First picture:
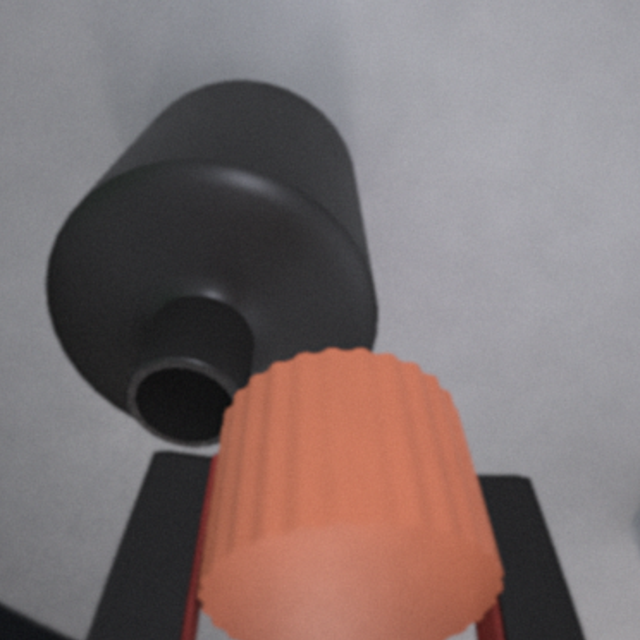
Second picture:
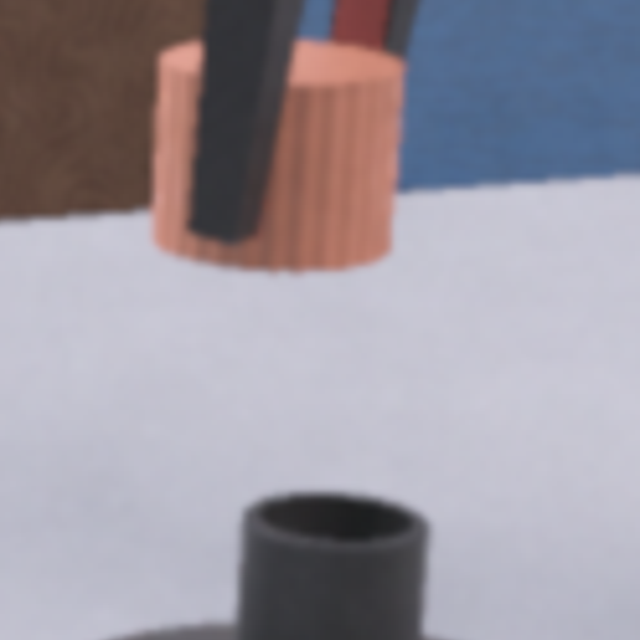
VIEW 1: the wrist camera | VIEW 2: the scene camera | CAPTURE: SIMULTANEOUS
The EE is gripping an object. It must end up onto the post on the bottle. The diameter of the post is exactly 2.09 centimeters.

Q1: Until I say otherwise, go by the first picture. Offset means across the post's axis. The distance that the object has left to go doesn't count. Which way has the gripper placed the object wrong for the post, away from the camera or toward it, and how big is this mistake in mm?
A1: Toward the camera, 21 mm.
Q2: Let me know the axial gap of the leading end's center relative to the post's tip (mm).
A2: 24 mm
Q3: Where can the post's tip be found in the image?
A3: (184, 406)
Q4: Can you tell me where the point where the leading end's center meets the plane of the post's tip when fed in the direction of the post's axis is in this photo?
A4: (334, 324)
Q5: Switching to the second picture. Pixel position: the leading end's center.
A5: (270, 244)
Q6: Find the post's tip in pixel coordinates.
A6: (336, 518)
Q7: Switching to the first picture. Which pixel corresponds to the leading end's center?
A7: (341, 441)
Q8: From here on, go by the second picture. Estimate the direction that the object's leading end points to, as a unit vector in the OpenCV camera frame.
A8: [-0.01, 0.96, 0.29]
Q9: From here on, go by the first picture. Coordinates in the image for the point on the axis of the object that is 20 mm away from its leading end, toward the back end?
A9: (350, 588)
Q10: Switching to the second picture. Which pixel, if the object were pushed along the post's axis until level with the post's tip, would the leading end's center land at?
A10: (258, 440)
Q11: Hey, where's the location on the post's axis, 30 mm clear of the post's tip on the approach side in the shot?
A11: (353, 260)
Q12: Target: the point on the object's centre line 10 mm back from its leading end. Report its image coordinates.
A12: (275, 162)
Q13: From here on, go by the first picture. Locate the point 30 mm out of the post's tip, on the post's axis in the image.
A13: (150, 553)
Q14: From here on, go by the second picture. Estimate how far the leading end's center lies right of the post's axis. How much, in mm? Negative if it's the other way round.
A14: -9
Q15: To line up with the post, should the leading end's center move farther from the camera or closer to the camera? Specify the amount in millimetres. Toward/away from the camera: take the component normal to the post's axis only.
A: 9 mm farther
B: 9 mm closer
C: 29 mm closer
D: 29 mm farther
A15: C
